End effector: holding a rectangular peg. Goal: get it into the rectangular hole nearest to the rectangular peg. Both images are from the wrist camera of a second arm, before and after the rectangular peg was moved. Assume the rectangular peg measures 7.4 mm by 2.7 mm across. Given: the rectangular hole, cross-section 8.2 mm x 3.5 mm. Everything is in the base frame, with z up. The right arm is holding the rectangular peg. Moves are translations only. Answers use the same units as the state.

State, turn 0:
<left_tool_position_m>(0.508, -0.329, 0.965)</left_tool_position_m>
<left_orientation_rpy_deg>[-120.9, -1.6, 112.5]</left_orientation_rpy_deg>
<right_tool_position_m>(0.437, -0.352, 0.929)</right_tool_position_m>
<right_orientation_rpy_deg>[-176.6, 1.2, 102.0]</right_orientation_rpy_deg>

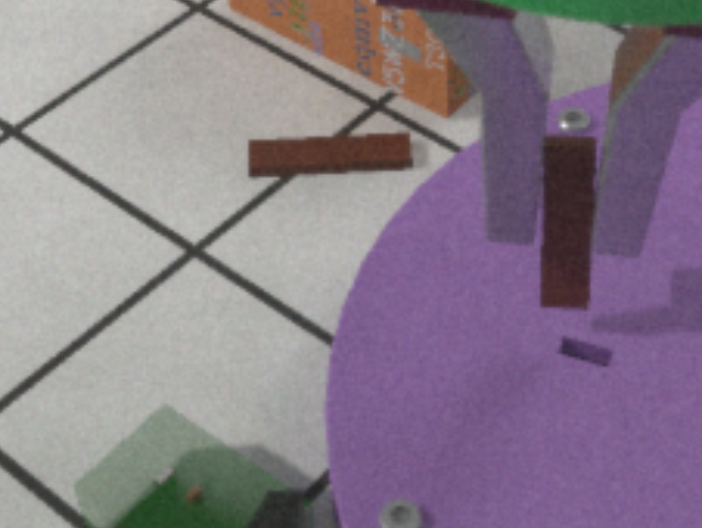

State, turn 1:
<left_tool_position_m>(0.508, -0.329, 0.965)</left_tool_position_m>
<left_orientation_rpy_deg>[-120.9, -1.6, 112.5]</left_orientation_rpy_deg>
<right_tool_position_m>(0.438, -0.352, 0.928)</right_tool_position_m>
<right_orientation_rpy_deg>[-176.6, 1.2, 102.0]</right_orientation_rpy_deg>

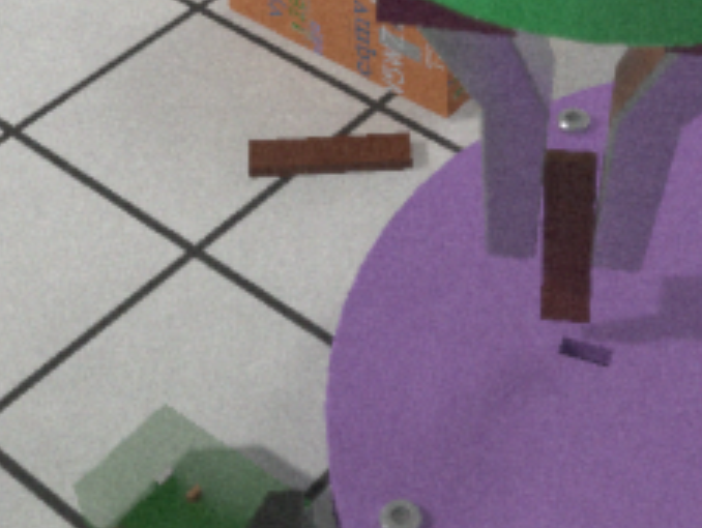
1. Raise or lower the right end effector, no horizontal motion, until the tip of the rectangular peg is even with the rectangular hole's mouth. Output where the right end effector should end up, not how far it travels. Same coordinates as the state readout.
(0.438, -0.352, 0.923)
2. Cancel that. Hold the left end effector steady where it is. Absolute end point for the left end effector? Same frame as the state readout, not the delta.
(0.508, -0.329, 0.965)
